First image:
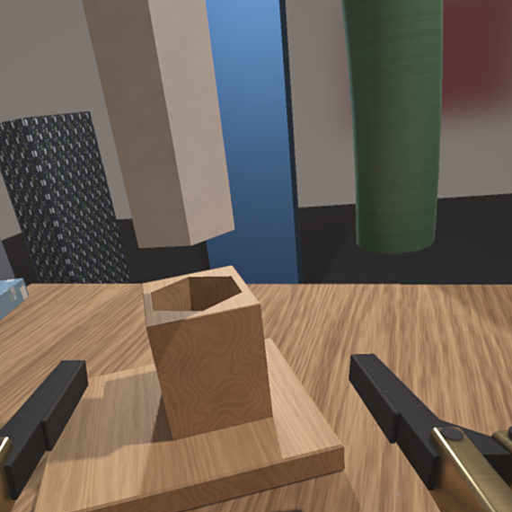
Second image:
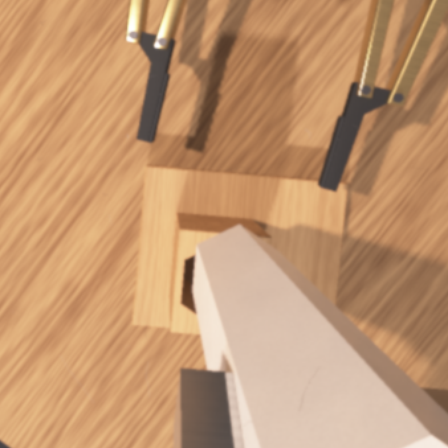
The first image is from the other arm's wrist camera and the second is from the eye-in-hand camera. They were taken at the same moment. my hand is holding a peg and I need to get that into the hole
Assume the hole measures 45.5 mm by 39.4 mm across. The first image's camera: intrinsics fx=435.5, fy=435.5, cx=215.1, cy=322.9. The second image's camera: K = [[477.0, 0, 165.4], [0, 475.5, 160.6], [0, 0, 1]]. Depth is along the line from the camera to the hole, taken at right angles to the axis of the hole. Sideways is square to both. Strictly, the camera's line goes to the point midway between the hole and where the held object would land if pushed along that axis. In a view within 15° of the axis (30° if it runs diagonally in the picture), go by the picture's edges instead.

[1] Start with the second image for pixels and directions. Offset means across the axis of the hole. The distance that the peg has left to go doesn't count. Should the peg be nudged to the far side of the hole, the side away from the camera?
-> Yes
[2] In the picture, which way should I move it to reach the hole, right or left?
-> left
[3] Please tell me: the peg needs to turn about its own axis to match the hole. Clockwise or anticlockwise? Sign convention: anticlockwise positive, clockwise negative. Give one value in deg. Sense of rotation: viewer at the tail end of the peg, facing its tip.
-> -0.2
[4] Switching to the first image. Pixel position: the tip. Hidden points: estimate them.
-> [184, 232]
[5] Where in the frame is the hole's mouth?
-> [194, 292]
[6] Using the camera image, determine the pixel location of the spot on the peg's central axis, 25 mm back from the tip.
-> [171, 165]
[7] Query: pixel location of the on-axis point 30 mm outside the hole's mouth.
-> [182, 227]
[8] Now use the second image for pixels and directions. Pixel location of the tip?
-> [235, 270]
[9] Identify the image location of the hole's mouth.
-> [221, 285]
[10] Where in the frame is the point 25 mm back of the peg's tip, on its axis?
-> [245, 288]
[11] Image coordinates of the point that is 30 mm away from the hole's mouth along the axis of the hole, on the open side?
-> [229, 305]
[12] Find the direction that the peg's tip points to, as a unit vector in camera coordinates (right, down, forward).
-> [0.00, -0.04, 1.00]
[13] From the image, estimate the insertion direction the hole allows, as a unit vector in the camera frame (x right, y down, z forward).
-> [0.00, -0.04, 1.00]
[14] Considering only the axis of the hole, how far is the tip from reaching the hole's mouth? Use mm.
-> 32 mm
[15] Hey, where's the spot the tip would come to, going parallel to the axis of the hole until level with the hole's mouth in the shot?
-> [226, 253]
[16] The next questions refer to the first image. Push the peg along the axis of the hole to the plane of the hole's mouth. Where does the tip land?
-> [197, 305]
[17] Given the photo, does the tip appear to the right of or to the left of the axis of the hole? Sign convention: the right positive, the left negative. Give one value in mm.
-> 0
